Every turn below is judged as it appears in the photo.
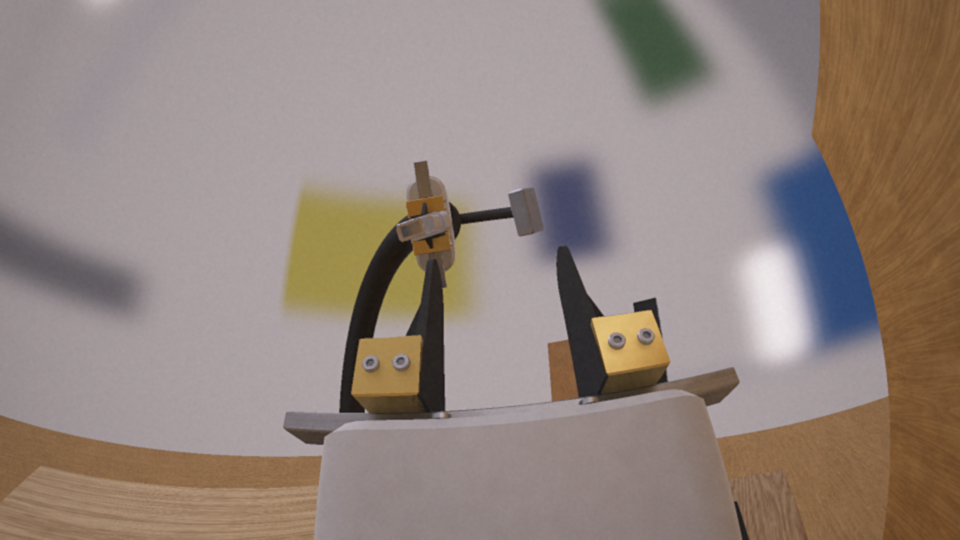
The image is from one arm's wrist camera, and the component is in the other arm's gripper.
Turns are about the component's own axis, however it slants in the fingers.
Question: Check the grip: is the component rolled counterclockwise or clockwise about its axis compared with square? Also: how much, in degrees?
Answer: counterclockwise, 9 degrees
